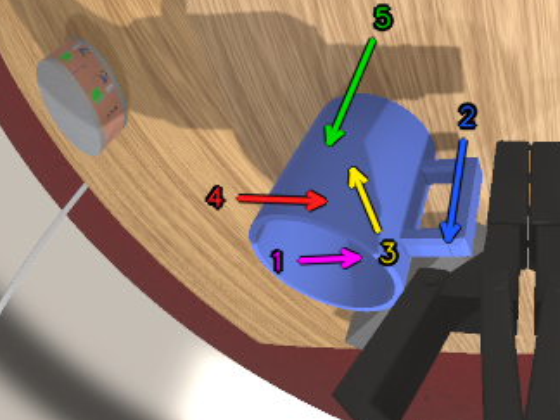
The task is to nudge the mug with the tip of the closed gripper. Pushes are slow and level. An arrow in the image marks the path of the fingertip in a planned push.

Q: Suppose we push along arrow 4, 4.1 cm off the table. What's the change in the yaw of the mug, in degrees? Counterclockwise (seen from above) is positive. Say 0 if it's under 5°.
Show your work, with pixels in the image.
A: The push goes from [239, 198] to [323, 201].
In the image, it goes mostly right.
The center of mass is at [365, 192]. Projected to the push's height, it's at [362, 200].
The push's line passes through the center of mass.
Pushing right, through the center of mass, slides it with almost no turn.
Answer: 0
